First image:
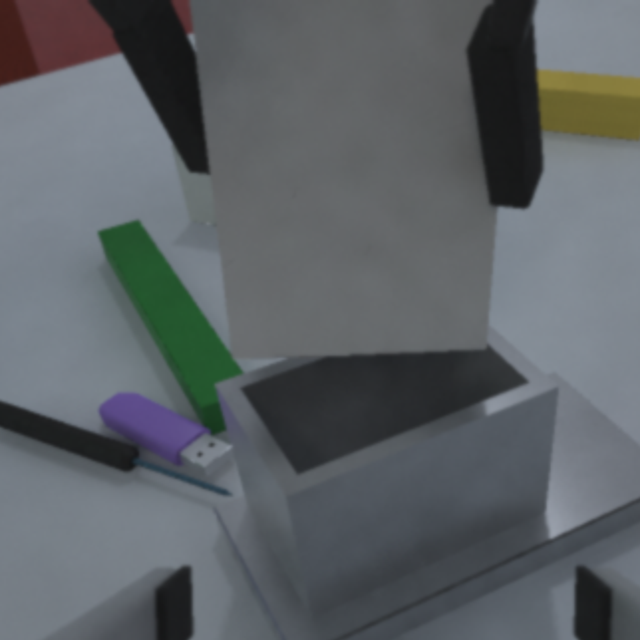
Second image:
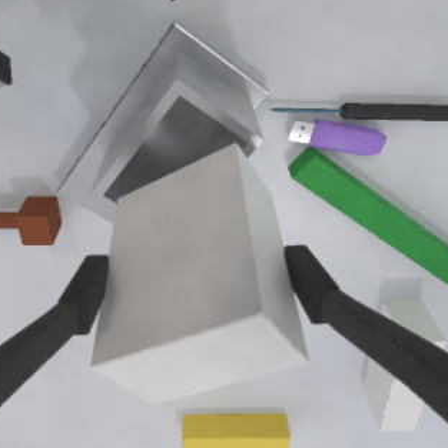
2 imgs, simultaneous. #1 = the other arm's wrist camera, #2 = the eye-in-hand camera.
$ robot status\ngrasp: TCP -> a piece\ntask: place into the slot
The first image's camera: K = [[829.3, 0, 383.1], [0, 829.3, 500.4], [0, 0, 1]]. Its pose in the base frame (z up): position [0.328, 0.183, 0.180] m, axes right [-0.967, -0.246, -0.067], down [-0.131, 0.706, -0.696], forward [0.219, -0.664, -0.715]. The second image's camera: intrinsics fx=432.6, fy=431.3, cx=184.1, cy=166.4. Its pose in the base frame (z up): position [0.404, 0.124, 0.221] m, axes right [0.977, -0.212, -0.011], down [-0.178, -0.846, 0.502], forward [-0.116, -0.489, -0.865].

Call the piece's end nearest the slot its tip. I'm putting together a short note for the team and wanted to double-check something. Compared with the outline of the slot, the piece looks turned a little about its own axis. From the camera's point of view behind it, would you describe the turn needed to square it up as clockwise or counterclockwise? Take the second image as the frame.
Counterclockwise
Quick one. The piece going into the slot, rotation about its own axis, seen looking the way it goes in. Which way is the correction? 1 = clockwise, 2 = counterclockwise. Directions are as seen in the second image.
2
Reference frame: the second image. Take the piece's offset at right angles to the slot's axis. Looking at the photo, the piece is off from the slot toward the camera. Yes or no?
No
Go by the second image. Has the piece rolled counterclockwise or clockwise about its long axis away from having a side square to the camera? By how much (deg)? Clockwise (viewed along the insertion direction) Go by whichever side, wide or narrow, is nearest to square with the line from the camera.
counterclockwise, 30 degrees
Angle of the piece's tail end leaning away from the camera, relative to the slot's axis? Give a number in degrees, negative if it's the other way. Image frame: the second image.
+10
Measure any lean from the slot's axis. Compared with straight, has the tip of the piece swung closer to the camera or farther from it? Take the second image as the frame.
closer
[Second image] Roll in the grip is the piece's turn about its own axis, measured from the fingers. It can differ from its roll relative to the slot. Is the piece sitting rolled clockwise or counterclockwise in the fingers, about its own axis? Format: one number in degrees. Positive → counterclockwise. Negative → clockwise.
+29
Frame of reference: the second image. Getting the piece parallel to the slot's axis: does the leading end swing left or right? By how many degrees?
right, 1 degree
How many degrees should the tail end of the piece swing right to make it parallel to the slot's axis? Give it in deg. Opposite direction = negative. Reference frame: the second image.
-1
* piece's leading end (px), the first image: [356, 325]
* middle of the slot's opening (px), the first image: [382, 385]
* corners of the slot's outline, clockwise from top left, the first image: [239, 387], [452, 311], [530, 382], [297, 475]
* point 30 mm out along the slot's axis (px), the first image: [373, 275]
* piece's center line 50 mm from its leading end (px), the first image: [351, 101]
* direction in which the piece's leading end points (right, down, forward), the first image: [0.00, 0.81, 0.59]
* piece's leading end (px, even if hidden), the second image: [194, 195]
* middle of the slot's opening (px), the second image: [172, 170]
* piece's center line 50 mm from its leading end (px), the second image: [197, 296]
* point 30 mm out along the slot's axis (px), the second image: [170, 209]
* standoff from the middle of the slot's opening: 10.7 mm
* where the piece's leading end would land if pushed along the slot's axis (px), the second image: [194, 182]
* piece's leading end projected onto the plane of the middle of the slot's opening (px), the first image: [360, 361]
